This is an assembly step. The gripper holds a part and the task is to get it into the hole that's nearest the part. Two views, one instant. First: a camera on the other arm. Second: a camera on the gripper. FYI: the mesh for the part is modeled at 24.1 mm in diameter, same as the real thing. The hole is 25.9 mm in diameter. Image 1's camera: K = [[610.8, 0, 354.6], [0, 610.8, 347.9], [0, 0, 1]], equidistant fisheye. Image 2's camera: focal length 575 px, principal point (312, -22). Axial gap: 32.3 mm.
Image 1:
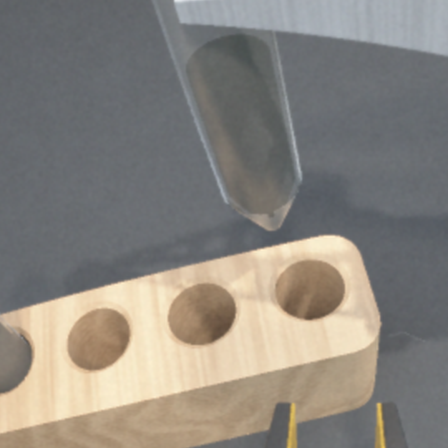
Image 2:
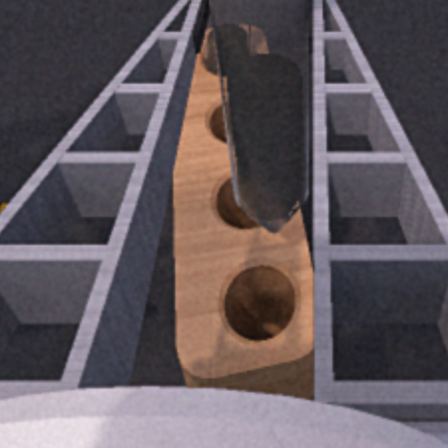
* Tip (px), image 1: (272, 223)
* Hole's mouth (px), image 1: (309, 286)
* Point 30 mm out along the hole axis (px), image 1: (304, 237)
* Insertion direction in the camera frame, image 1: [-0.01, 0.43, 0.90]
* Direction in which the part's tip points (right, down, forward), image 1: [0.05, 0.39, 0.92]
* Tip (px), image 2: (274, 225)
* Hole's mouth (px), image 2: (259, 298)
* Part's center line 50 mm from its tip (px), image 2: (267, 125)
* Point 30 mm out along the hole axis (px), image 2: (257, 258)
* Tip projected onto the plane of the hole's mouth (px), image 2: (274, 270)
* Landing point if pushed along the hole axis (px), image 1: (281, 276)

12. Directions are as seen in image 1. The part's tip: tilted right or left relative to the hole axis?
Right

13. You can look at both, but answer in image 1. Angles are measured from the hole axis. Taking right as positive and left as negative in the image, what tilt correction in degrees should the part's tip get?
-4°

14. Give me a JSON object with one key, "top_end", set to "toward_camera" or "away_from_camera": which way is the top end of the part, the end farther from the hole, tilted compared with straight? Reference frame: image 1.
{"top_end": "toward_camera"}

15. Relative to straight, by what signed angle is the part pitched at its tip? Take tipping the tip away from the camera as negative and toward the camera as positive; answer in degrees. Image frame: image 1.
-2°

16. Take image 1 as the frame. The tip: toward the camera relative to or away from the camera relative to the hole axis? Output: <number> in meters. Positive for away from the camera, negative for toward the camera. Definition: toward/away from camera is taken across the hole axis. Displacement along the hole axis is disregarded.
0.0060

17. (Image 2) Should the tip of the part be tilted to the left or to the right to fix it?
The tip should be tilted to the left.

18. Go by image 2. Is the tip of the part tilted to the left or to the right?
The tip is tilted to the right.

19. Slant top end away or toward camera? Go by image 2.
toward

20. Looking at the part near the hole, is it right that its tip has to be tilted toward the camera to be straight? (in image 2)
No
